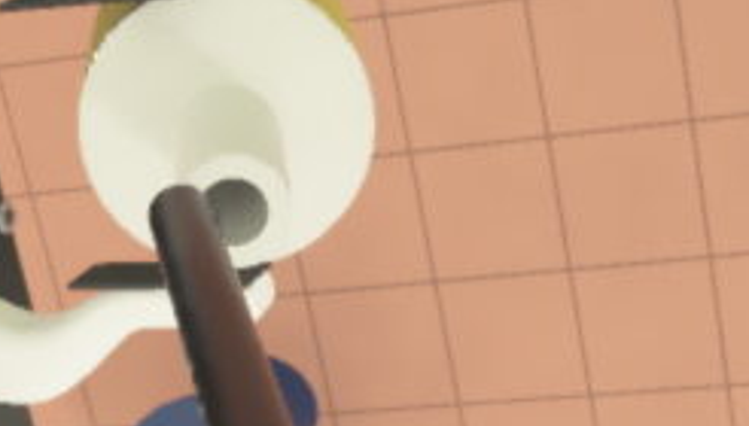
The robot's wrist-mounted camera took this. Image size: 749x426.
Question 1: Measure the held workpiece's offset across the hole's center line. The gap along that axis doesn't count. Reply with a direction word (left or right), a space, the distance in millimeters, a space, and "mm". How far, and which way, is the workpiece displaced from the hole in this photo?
left 5.8 mm
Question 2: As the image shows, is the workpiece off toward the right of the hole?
No
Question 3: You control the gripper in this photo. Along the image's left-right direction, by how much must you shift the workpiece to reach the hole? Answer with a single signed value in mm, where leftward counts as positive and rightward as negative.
-5.8 mm
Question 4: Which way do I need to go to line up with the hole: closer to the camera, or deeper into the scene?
Deeper into the scene.
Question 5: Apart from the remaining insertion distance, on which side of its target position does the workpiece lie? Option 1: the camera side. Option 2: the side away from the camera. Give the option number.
1
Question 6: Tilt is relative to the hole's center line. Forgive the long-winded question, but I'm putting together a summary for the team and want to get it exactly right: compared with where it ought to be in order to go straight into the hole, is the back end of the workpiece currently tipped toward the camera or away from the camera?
Away
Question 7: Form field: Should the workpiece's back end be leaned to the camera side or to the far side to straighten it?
The back end should be leaned 2° to the camera side.
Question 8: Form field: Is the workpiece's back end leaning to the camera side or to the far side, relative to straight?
The back end leans 2° to the far side.
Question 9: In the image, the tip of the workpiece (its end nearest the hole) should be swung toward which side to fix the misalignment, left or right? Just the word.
right
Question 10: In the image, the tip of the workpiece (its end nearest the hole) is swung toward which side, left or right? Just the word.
left
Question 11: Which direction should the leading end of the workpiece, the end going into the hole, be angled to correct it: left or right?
right
